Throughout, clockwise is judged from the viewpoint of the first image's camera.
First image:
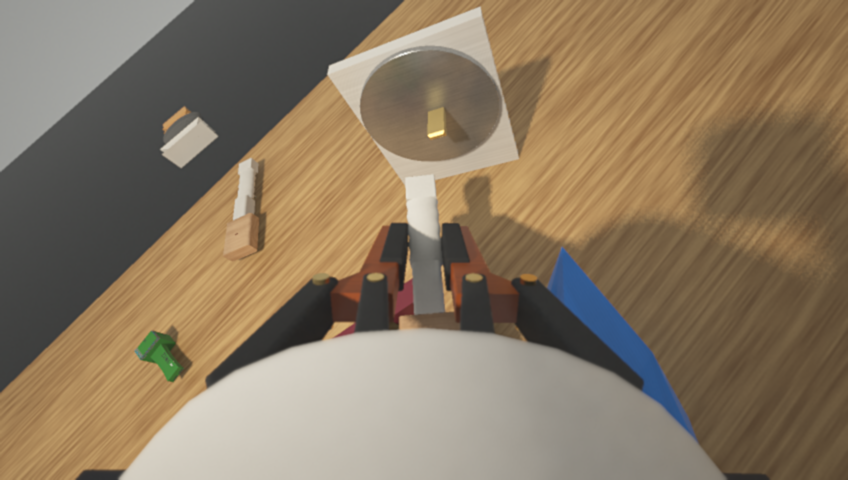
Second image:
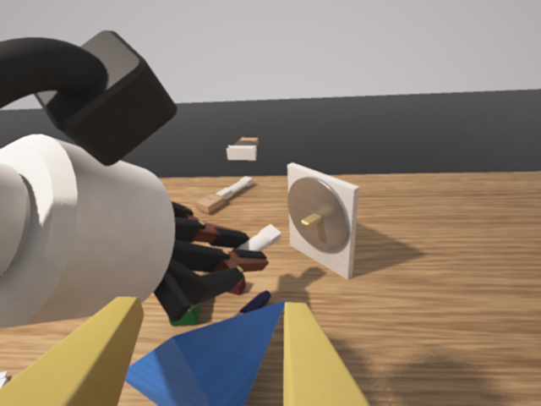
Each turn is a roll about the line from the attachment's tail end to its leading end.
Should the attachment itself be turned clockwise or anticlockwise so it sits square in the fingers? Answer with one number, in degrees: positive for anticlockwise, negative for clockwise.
-5
